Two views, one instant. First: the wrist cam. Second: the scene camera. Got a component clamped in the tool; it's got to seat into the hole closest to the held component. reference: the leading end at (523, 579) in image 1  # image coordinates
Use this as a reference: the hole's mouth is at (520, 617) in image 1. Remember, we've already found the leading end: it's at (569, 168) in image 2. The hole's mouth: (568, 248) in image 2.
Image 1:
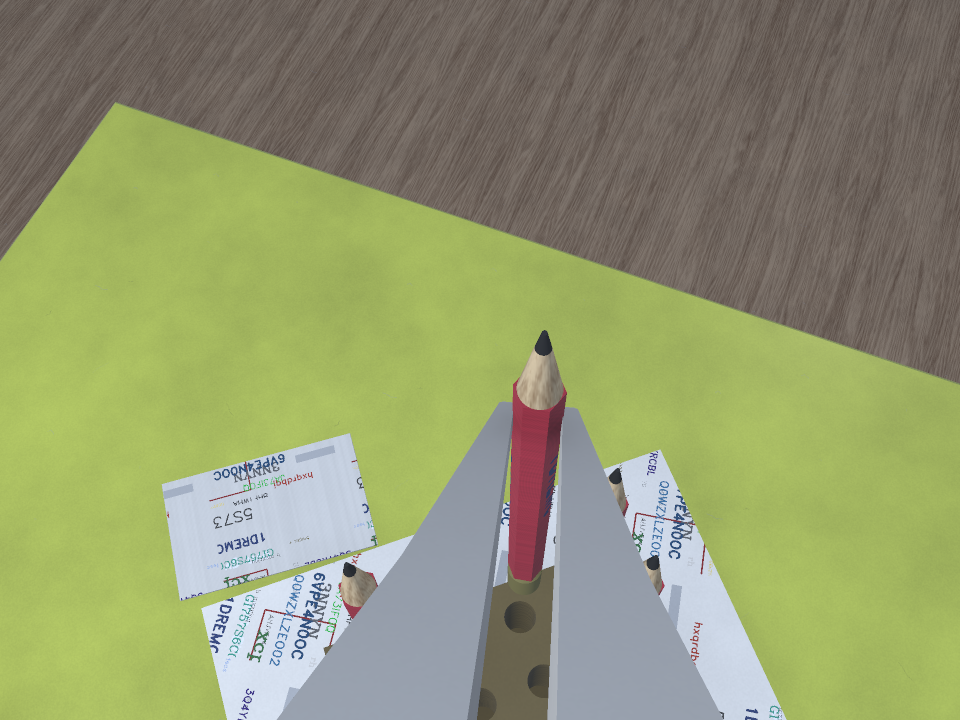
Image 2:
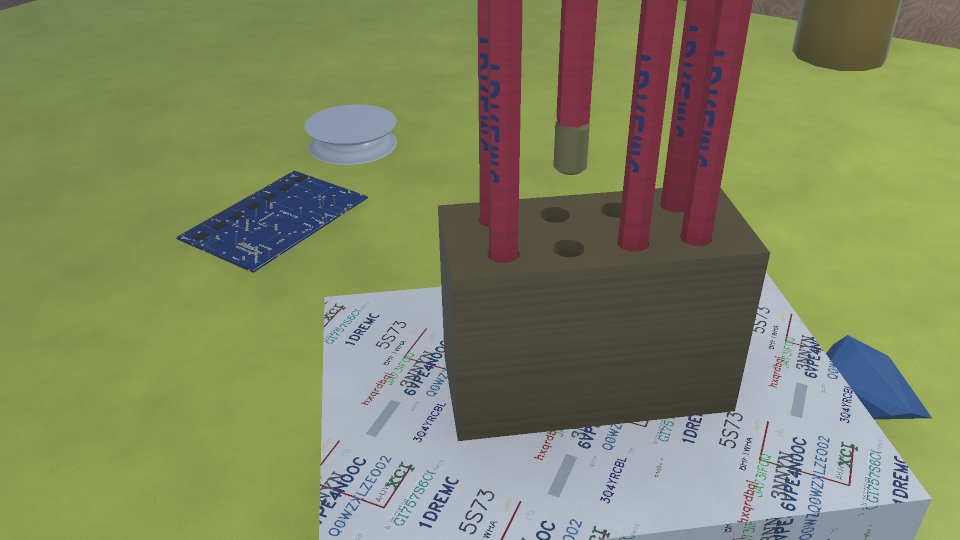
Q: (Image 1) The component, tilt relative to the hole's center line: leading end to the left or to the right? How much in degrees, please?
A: 0 degrees
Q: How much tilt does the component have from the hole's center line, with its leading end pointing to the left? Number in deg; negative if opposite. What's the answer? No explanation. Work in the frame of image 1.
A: 0
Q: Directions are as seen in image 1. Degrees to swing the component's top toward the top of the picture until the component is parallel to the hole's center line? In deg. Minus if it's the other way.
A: 0
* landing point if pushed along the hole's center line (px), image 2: (565, 255)
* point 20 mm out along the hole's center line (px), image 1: (521, 600)
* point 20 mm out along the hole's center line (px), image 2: (572, 186)
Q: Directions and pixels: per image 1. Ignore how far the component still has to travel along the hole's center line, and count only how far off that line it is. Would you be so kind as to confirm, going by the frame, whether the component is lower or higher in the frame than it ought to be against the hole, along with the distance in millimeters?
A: Higher, 3.7 mm
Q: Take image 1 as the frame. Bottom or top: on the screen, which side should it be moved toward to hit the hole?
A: bottom
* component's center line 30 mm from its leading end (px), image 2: (576, 58)
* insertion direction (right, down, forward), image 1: [0.02, 0.45, 0.89]
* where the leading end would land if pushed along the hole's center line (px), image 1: (521, 604)
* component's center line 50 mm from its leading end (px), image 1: (528, 520)
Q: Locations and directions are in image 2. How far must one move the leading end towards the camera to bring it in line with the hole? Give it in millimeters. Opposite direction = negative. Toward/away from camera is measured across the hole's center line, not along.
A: -3.7
